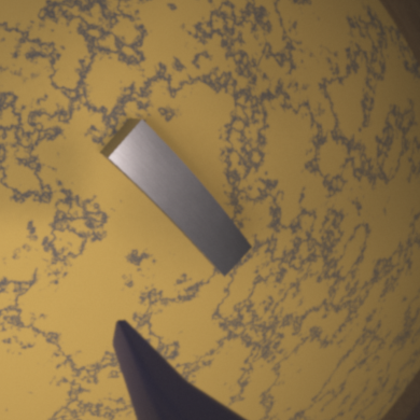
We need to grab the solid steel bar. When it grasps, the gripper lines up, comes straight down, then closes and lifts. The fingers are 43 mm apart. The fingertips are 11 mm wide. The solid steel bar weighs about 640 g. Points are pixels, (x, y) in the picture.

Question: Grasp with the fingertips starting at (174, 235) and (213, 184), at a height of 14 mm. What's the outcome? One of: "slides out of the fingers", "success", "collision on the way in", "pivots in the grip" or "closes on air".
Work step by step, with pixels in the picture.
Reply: Way in: clear.
The fingers overlap it by 9 mm from their tips.
Width at the pads: 29 mm
Once gripped, the pads press on it head-on.
Weight: about 640 g
Center of mass: (184, 201), 9 mm horizontally from the middle of where it's gripped
The pads can hold that.
Answer: success
